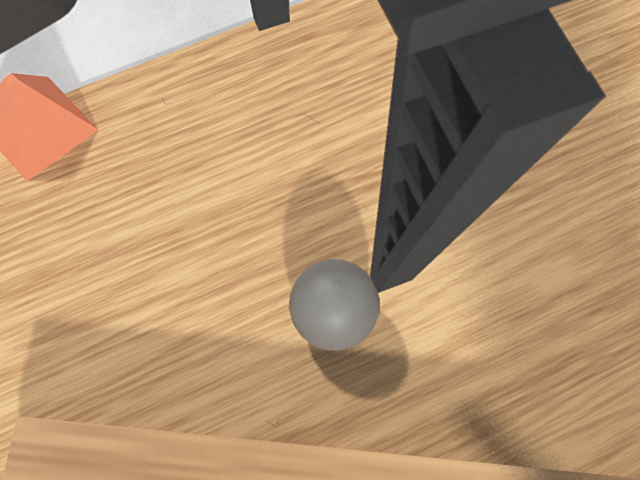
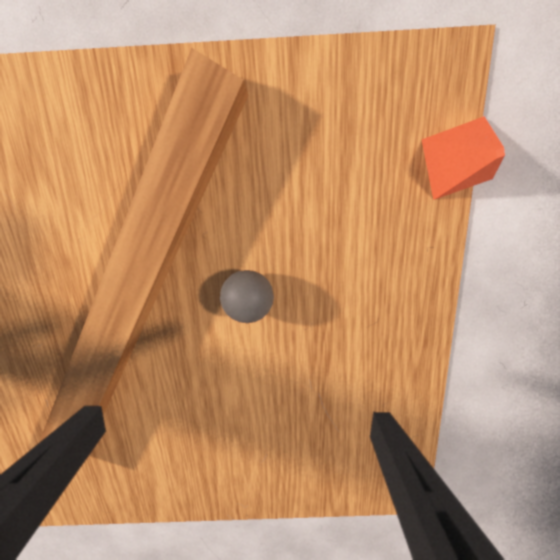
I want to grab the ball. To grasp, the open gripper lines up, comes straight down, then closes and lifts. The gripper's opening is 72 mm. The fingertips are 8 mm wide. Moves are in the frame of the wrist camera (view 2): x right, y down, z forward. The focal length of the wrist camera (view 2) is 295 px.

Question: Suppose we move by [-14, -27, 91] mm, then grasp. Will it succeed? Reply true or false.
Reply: true

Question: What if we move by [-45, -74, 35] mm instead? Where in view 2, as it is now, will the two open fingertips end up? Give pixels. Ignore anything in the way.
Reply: [42, 186] and [228, 190]

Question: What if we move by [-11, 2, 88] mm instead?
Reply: [177, 349] and [303, 352]

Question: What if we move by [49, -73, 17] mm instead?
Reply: [284, 170] and [505, 176]

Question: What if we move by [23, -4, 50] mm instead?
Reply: [223, 357] and [387, 360]

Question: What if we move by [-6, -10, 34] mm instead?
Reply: [141, 352] and [329, 356]
